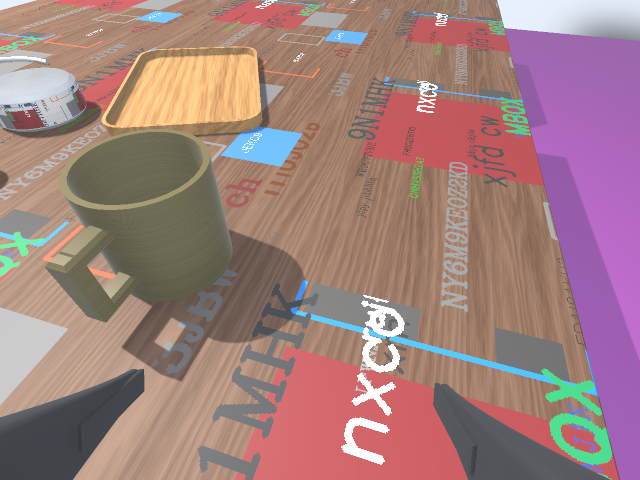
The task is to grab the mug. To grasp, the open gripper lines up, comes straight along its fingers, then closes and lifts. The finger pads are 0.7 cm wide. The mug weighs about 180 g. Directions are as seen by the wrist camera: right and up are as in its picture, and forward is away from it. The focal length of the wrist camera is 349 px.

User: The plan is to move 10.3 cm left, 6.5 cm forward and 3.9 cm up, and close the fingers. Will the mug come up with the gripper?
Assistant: Yes.

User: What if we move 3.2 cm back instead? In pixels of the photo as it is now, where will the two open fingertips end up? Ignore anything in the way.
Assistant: [73, 436] and [480, 457]

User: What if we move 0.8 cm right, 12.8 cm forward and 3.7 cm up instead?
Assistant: [251, 250] and [384, 255]
